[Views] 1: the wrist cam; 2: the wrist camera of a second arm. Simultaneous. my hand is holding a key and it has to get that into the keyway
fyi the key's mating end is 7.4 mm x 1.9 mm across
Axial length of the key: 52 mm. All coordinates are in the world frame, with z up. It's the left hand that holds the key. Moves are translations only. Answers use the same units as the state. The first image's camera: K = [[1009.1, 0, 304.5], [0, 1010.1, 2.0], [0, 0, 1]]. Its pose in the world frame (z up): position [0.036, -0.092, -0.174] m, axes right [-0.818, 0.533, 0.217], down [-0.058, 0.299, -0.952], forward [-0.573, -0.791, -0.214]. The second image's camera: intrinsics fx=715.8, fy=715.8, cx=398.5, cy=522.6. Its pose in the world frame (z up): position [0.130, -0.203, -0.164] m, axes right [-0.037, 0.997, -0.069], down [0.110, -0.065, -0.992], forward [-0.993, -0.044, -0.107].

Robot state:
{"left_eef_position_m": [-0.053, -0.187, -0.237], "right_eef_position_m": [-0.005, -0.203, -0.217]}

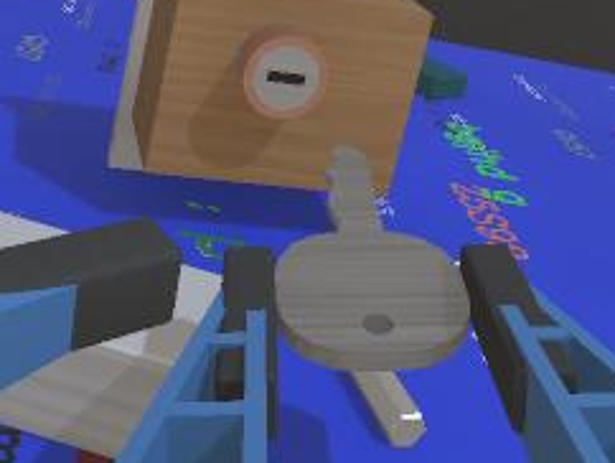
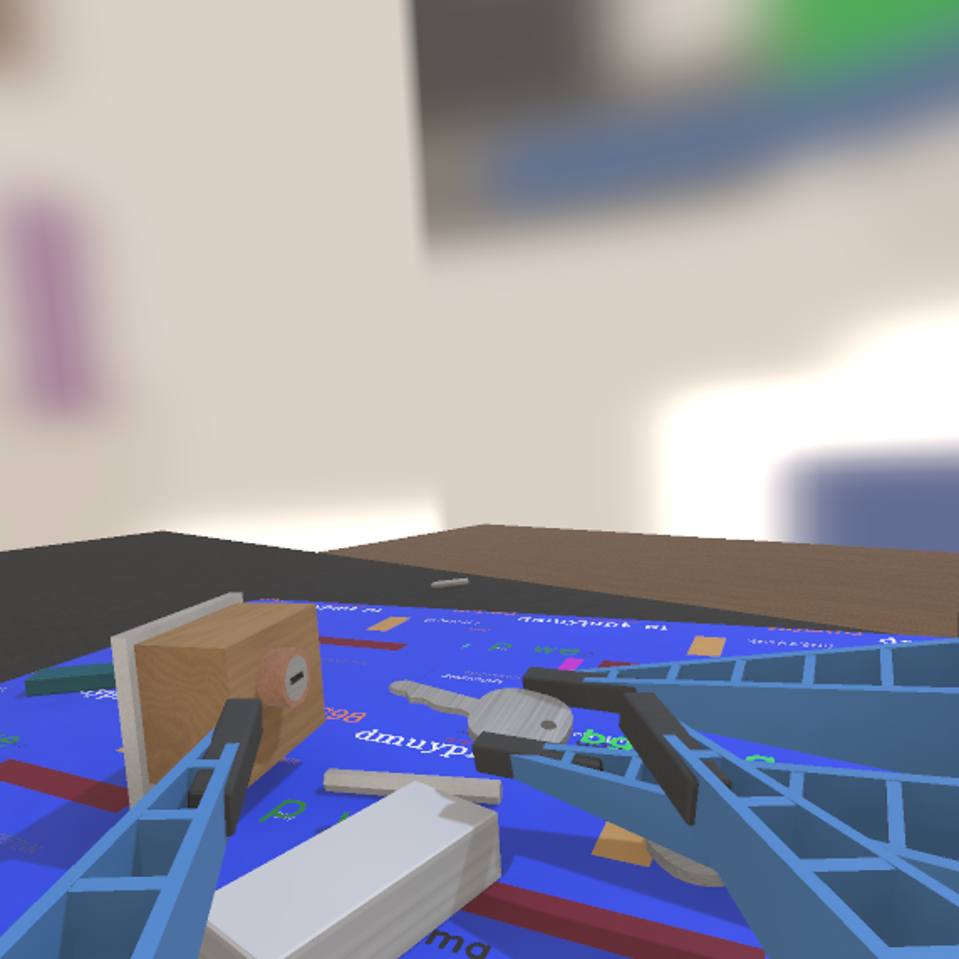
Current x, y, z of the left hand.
[-0.053, -0.187, -0.237]
